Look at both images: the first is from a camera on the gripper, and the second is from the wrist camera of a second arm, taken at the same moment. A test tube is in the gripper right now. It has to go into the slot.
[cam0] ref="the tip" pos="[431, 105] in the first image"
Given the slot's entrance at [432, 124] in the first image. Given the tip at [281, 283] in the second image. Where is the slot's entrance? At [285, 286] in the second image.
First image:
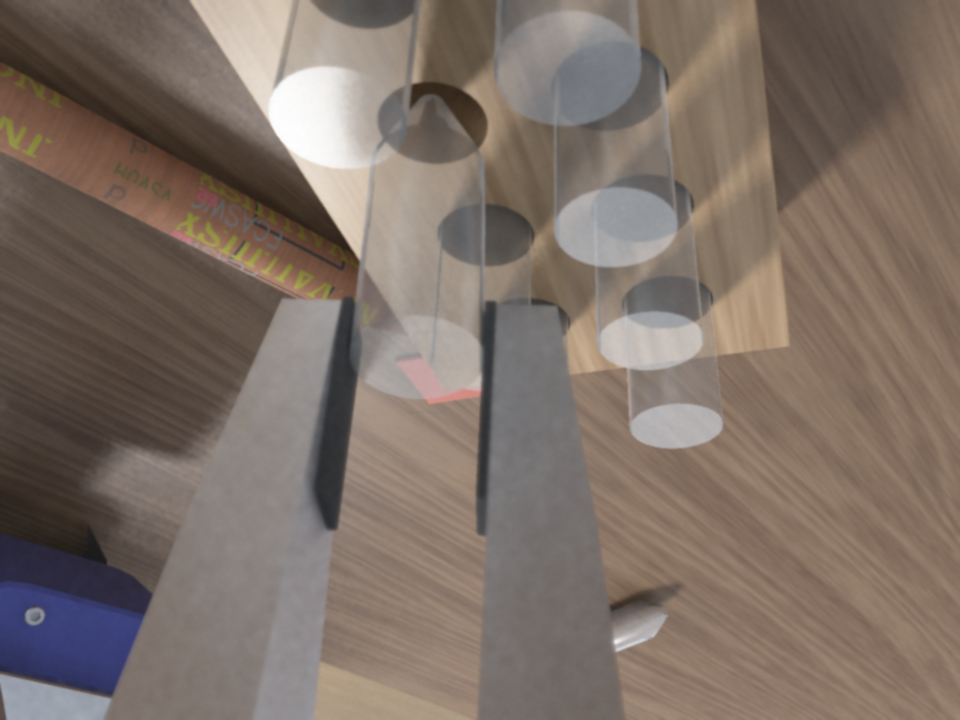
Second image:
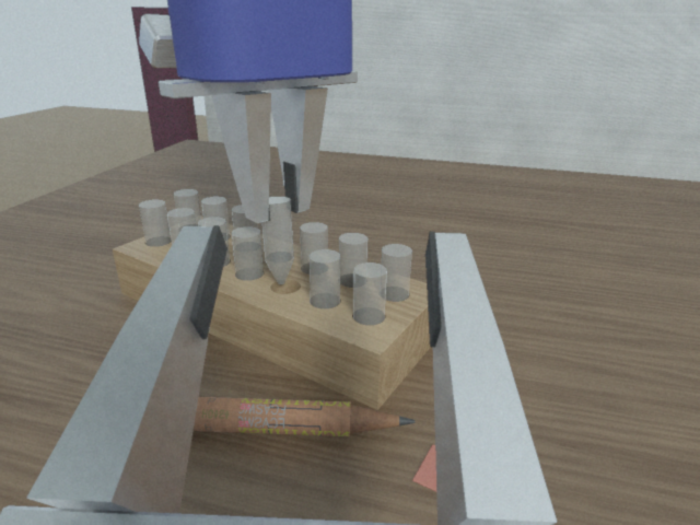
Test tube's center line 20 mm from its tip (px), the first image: [426, 198]
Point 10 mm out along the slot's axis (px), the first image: [428, 173]
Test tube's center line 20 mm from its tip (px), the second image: [278, 249]
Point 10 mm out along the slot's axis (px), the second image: [284, 270]
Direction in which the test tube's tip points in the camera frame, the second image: [0.02, 0.94, 0.35]
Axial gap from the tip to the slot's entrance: 0.4 mm
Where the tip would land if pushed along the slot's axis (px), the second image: [281, 283]
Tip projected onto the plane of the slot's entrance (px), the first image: [431, 103]
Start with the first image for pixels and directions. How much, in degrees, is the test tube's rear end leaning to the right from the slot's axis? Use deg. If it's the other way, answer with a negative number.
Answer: 2
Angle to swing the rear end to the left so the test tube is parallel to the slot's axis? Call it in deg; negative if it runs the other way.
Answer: 2
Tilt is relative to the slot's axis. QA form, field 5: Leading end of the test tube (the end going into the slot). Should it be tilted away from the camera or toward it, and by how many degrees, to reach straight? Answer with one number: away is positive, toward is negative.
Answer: -6°
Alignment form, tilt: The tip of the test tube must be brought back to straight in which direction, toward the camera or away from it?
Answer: The tip must be brought back 6° toward the camera.
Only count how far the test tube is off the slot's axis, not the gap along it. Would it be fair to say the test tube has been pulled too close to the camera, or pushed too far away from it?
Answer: pulled
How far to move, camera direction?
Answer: 4.2 mm away from the camera.
